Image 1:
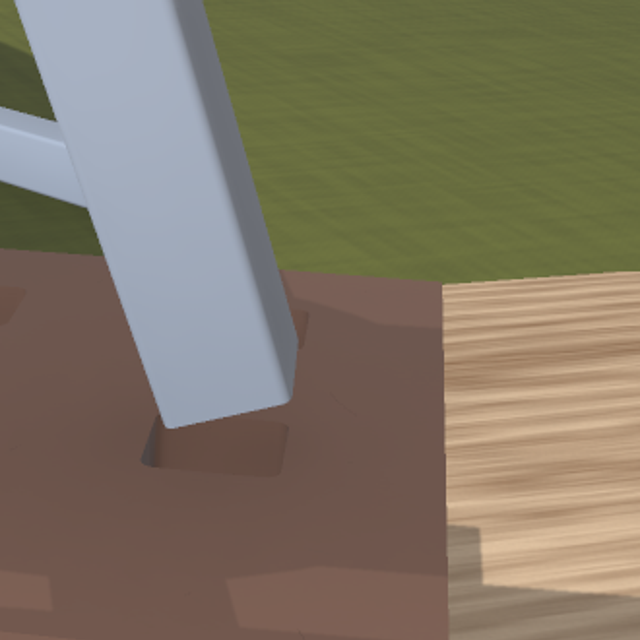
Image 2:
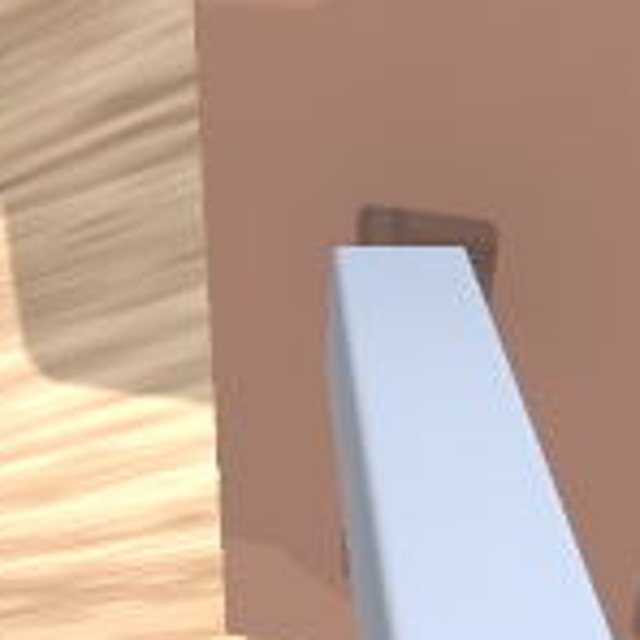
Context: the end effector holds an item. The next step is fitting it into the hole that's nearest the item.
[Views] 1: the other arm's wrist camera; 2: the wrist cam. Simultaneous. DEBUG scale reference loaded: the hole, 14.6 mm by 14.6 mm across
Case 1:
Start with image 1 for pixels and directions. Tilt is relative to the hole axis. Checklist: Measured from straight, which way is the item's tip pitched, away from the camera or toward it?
The tip is pitched 8° away from the camera.
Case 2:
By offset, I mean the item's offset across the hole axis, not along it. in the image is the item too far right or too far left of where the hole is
too far right
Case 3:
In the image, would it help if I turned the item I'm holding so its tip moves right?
No
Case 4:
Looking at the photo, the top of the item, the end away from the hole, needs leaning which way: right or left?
right
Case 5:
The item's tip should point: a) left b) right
a
